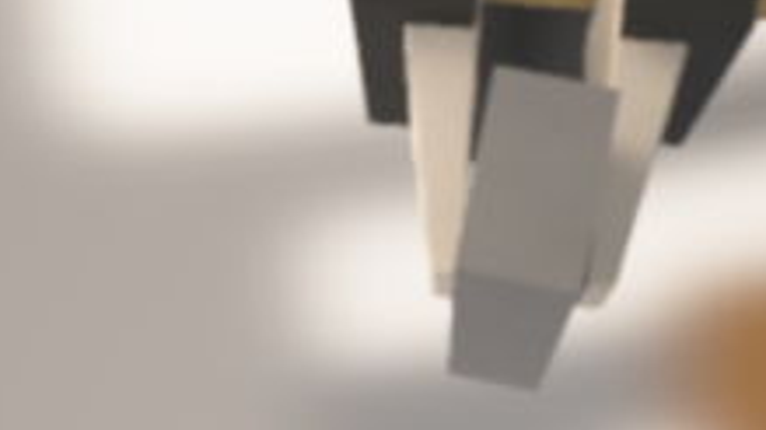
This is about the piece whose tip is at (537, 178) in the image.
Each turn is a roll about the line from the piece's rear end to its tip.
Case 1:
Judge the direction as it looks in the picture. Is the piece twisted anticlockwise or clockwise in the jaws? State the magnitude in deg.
7° clockwise

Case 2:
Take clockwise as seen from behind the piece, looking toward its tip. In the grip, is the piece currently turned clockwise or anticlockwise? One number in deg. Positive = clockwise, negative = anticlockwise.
-7

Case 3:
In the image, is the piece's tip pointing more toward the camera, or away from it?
Toward

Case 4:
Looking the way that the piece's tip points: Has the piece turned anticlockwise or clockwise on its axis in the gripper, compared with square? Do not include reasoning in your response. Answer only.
Anticlockwise

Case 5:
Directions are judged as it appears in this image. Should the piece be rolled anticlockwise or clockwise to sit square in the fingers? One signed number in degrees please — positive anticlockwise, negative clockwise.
7
